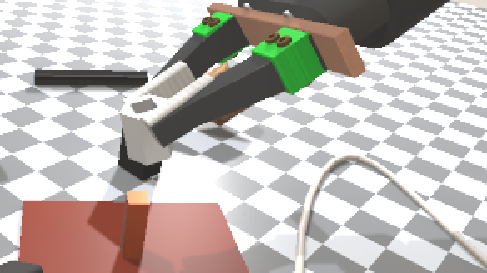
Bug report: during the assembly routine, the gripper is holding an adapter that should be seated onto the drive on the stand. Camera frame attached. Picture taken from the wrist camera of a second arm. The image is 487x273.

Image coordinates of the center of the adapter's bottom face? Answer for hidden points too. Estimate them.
[151, 151]

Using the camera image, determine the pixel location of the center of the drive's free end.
[137, 197]

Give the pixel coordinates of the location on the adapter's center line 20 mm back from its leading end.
[145, 111]

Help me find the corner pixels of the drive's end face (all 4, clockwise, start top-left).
[126, 191], [146, 191], [150, 204], [128, 203]

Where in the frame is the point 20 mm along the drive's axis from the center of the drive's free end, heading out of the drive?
[142, 159]

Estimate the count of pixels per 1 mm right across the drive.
2.2

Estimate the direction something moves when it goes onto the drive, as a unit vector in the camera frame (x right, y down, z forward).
[-0.10, 0.91, 0.40]

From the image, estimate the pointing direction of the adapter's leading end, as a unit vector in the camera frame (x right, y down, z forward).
[0.16, 0.89, 0.43]

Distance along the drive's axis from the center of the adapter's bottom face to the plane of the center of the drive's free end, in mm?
23.7 mm

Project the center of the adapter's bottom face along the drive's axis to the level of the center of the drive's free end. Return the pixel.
[145, 197]

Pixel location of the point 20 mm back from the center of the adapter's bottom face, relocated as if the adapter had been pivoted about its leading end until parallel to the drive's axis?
[157, 110]

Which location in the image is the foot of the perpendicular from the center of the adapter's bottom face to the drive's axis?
[143, 151]

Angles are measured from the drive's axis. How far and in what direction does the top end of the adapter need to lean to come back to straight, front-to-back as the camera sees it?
4° away from the camera

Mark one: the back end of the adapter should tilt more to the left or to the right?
right

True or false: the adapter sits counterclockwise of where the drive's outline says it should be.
True.

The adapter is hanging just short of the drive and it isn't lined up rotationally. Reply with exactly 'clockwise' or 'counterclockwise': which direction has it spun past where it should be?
counterclockwise

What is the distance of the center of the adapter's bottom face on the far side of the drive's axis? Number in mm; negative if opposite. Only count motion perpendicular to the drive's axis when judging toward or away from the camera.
0.9
